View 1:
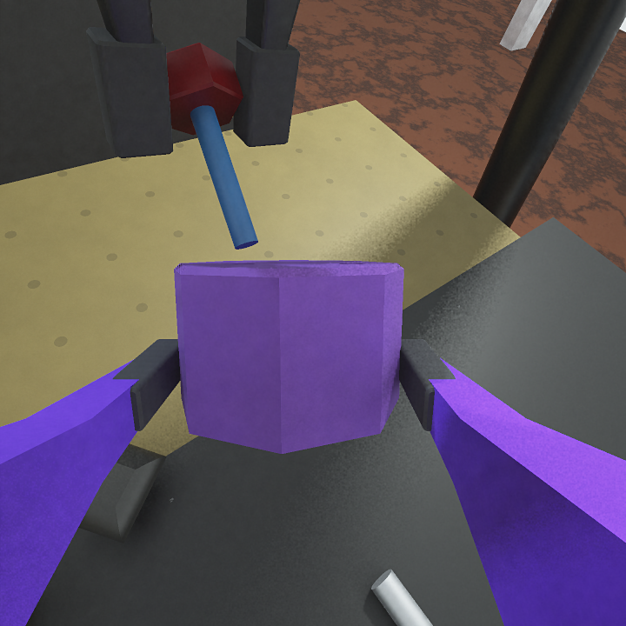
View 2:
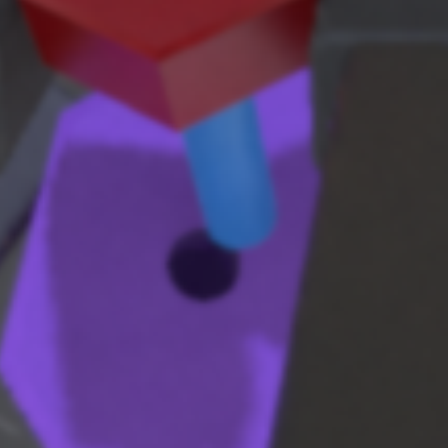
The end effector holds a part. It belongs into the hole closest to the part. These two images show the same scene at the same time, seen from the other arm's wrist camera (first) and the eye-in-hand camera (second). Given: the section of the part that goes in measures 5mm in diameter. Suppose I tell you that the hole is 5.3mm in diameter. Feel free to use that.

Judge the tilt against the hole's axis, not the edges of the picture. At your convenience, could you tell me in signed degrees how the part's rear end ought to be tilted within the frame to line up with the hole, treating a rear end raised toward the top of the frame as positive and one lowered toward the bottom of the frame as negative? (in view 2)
-17°
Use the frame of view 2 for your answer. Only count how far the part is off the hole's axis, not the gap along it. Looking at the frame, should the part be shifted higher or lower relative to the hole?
Lower
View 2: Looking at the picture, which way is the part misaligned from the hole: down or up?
Up
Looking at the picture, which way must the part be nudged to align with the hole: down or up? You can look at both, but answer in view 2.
Down
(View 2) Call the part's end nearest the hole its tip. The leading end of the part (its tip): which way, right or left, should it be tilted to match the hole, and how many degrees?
Left, 11°
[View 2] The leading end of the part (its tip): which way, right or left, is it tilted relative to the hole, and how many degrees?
Right, 11°
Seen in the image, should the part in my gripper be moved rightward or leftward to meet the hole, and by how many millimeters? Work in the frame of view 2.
Leftward, 2.2 mm
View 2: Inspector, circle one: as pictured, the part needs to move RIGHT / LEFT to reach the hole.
Left
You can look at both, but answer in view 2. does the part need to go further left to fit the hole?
yes
